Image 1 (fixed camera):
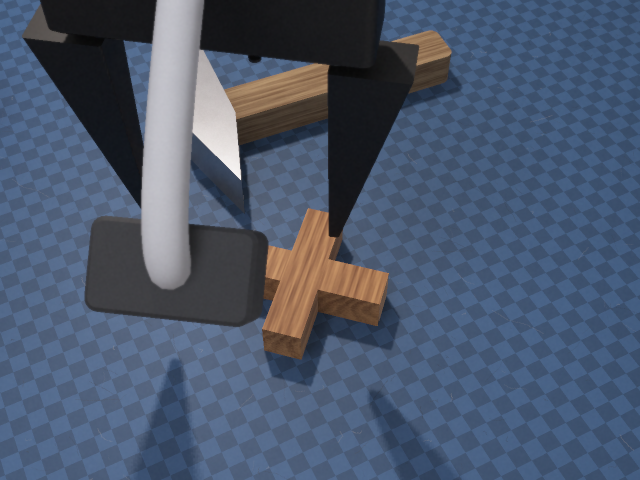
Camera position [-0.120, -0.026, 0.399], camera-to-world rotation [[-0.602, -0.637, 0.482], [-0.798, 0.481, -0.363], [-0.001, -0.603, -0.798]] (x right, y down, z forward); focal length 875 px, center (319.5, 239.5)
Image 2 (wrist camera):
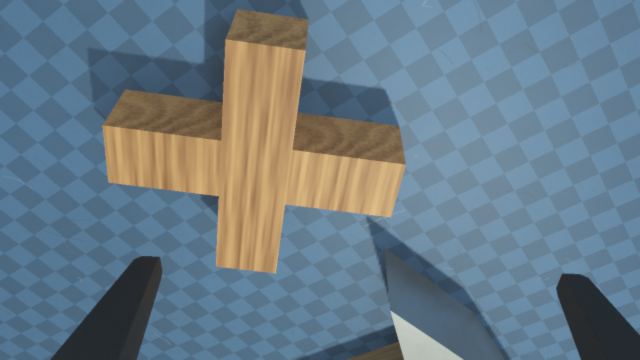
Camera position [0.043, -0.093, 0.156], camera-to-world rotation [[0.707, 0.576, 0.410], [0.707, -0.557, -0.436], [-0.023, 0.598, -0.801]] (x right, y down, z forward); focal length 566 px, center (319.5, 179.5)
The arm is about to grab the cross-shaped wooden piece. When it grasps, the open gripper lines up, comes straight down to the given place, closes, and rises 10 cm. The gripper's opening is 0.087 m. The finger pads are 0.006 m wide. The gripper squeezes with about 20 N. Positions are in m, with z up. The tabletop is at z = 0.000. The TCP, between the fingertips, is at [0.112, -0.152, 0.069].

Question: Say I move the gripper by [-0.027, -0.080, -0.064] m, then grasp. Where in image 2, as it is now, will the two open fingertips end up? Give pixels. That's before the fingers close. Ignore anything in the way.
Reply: [11, 206] and [258, 216]

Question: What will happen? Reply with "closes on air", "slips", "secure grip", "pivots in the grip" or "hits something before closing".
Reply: hits something before closing

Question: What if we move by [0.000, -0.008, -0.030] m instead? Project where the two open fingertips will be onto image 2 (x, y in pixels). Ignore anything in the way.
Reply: [172, 197] and [497, 211]

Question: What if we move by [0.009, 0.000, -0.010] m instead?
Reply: [201, 253] and [565, 269]
